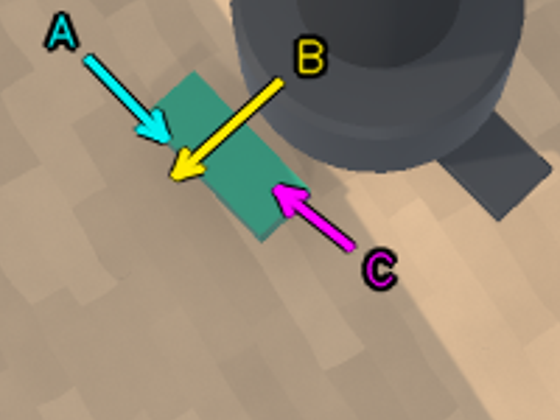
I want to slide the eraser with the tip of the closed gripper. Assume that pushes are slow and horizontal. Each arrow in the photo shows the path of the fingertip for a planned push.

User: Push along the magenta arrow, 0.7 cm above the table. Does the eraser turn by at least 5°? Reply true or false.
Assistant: false
